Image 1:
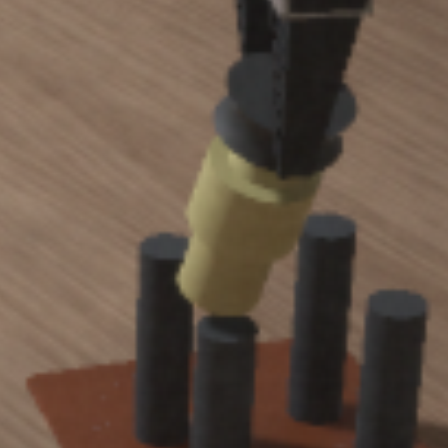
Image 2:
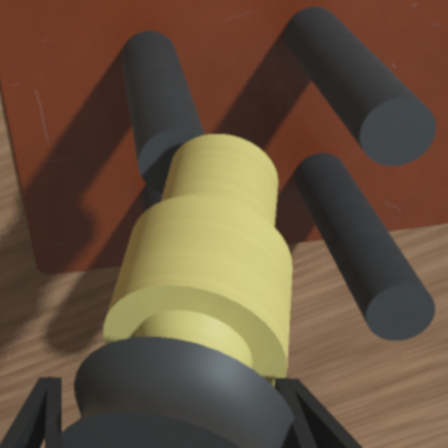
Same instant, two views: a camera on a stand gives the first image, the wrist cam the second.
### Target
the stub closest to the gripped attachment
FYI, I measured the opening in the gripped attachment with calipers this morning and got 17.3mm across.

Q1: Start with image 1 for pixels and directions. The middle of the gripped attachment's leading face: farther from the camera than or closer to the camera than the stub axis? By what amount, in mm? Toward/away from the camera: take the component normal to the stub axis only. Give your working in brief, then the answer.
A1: Image 1: leading end at (218, 287), stub at (227, 326)
Image 2: leading end at (223, 176), stub at (175, 162)
Let g be the gap along the axis, d the offset away from image 1's camera, and s the offset to the right in image 1
s ≈ -2.8 mm
In image 1 it looks 10.5 mm out along the axis: 0.87 g + 0.49 d = 10.5
In image 2 it looks 9.2 mm across the axis (right is positive): 0.89 d - 0.46 s = 9.2
Solving: g = 7.1 mm, d = 8.9 mm
Answer: 8.9 mm farther

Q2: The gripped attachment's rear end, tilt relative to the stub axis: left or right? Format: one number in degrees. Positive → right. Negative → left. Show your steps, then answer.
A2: Leading end at (218, 287)
50 mm back along its center line: (270, 149)
If it were straight, that would be at (227, 119)
The difference has a component of 44.6 px right
At about 3.92 px/mm, that's 44.6 / 3.92 = 11.4 mm
Its rear end leans asin(11.4 / 50) = 13° that way, so its leading end points left
Answer: 13

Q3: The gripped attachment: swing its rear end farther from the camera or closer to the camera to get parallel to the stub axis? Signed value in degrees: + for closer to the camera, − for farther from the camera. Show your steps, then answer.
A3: If it were straight, the gripped attachment would be seen about 62° from end-on
It's seen about 49° from end-on
Its rear end leans 62 - 49 = 13° closer to the camera, so its leading end points farther from the camera
Answer: -13
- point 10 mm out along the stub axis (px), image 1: (228, 294)
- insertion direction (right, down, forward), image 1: [0.04, 0.87, 0.49]
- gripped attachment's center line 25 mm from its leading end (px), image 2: (208, 262)
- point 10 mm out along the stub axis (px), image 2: (181, 187)
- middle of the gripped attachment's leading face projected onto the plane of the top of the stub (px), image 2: (217, 159)
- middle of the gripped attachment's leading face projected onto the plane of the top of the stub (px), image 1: (217, 310)
